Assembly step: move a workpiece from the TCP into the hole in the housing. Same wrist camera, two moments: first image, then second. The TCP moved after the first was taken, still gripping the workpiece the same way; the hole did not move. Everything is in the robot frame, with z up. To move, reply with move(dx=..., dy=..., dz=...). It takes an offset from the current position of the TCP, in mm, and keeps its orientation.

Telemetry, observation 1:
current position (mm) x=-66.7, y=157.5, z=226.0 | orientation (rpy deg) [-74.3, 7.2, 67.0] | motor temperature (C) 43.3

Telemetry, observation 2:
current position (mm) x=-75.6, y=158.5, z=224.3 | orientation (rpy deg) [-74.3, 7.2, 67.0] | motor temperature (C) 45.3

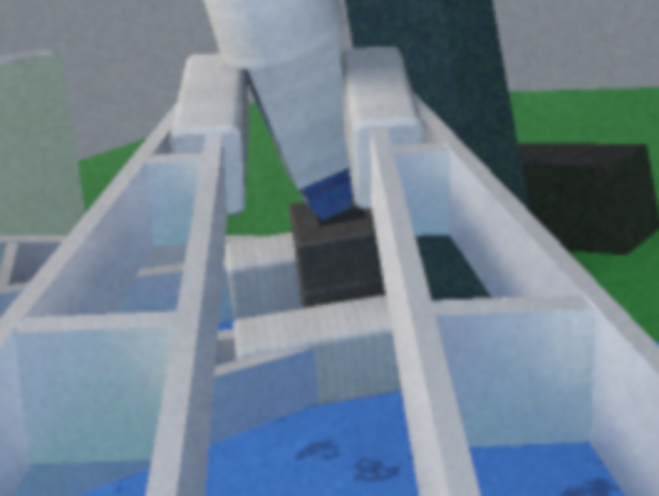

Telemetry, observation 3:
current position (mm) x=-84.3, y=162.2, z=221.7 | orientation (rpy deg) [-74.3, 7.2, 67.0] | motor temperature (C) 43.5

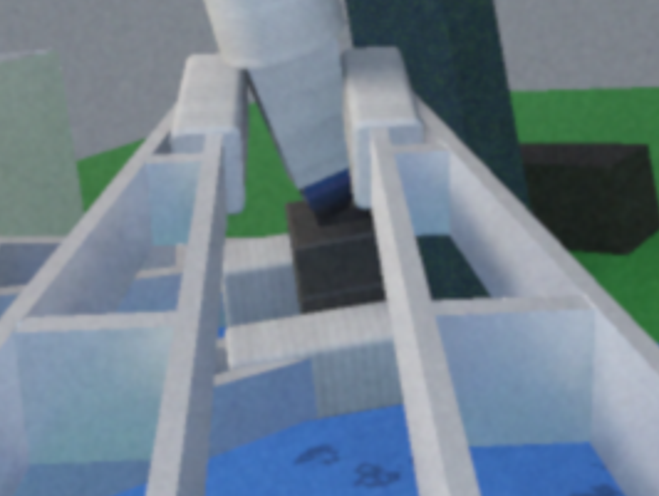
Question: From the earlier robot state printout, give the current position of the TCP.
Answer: x=-84.3, y=162.2, z=221.7
